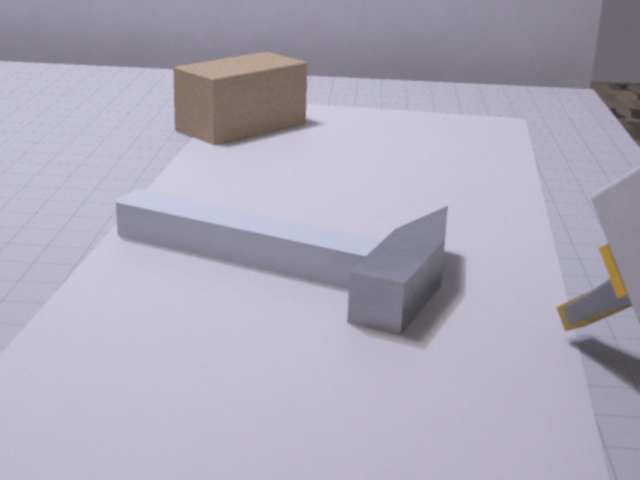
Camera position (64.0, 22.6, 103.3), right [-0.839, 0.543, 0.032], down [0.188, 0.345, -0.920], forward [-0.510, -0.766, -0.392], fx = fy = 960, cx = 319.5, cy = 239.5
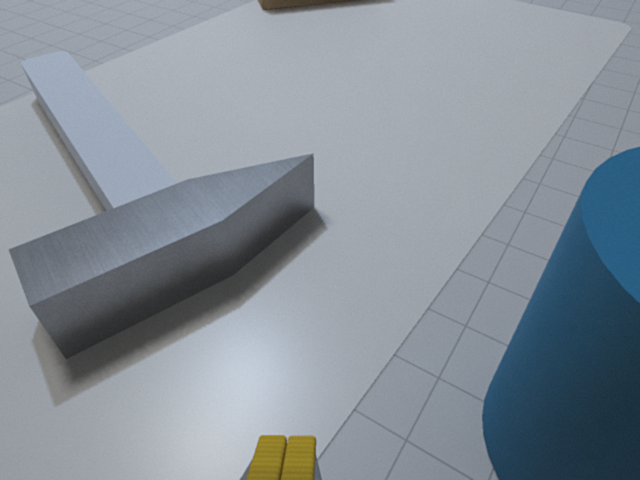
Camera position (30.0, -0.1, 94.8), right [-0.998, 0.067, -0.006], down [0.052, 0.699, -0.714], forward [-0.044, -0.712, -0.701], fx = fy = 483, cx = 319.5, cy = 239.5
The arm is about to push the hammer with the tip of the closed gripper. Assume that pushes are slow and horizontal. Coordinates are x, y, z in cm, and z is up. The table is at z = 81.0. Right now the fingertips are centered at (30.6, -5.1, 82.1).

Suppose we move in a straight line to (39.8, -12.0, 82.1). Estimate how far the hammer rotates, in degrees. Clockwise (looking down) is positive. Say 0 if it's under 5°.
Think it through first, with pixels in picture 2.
The push goes from (287, 458) to (22, 277).
In picture 2, it goes mostly left.
The center of mass is at (157, 234). Projected to the push's height, it's at (159, 239).
The push's line passes below the center of mass.
Pushing left, below the center of mass, turns it clockwise.
Answer: 33
